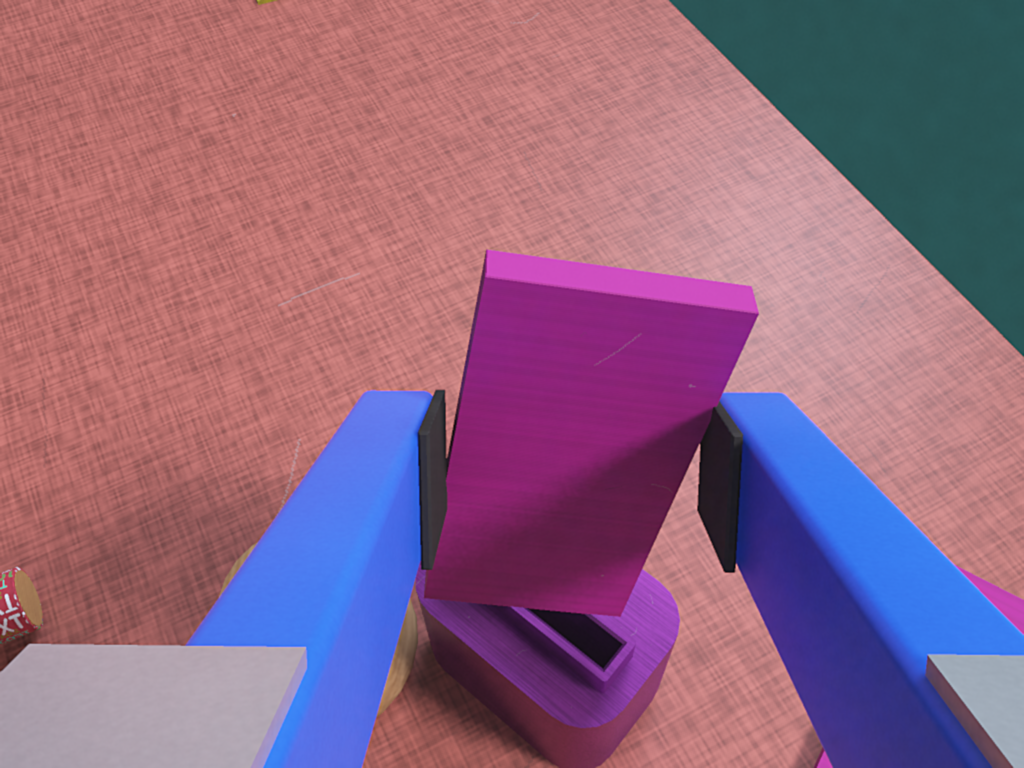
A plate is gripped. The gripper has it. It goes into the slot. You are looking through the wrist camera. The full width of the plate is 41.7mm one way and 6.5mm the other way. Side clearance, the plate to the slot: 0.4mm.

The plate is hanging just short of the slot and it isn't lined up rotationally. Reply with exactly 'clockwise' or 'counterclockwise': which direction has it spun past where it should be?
counterclockwise

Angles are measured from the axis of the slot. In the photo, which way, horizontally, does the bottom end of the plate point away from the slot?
Left

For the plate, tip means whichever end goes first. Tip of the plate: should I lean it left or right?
Right.

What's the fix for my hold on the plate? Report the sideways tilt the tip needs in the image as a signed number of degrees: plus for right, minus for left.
11°

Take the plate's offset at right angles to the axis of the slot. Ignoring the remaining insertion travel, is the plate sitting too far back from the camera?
No.

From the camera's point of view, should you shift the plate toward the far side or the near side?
The far side

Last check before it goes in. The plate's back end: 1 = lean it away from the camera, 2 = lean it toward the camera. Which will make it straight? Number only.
2

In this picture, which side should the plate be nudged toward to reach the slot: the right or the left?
It should be nudged toward the right.

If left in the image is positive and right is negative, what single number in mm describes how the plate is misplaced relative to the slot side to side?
+3.4 mm
